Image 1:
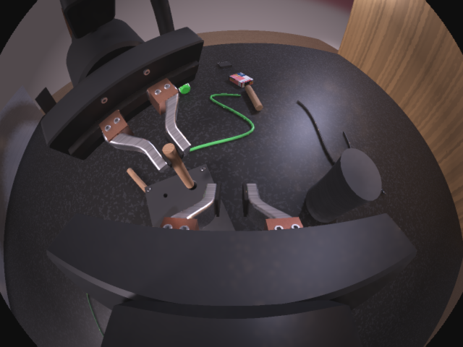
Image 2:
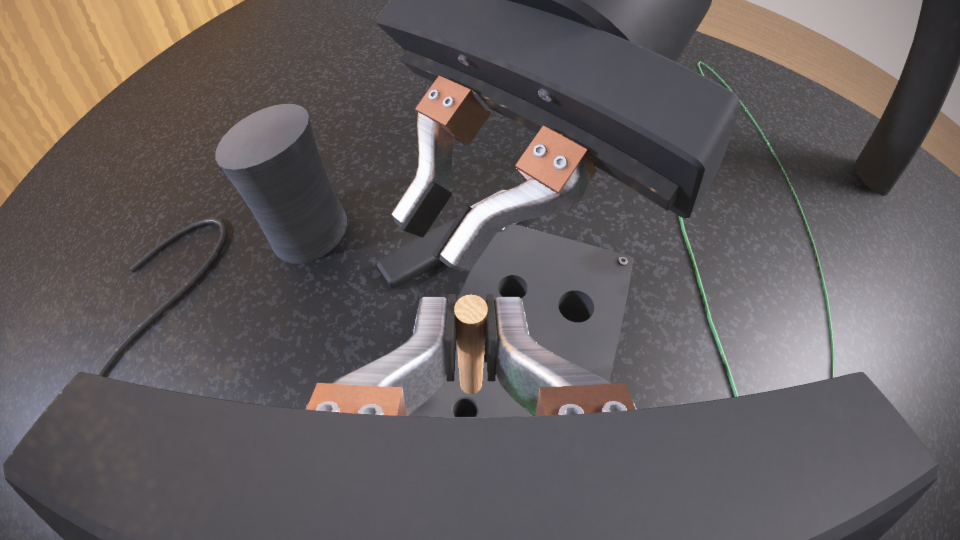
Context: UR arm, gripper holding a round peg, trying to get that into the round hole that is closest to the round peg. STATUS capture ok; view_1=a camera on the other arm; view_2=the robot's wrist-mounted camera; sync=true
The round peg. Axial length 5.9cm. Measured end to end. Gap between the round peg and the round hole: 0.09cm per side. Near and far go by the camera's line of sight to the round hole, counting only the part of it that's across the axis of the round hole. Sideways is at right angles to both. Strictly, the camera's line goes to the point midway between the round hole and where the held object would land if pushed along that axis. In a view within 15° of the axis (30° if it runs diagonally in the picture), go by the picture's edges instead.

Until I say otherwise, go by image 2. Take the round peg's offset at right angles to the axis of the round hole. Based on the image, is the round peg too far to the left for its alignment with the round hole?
No
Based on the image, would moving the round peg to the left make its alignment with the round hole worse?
No
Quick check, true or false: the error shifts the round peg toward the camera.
False
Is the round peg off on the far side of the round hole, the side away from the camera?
Yes
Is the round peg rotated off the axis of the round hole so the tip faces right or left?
Left
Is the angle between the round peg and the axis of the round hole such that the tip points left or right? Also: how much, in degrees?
Left, 3°
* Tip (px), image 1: x=189, y=184
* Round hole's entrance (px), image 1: x=192, y=185
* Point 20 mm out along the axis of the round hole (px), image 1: x=187, y=176
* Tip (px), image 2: x=470, y=383
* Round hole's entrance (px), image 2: x=465, y=409
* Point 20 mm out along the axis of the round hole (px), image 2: x=461, y=395
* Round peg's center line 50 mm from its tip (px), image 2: x=470, y=324
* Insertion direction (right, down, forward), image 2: [0.05, 0.56, 0.83]
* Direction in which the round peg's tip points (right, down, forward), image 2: [0.00, 0.56, 0.83]
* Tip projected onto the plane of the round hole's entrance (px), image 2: x=472, y=396
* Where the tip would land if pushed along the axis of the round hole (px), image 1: x=193, y=190
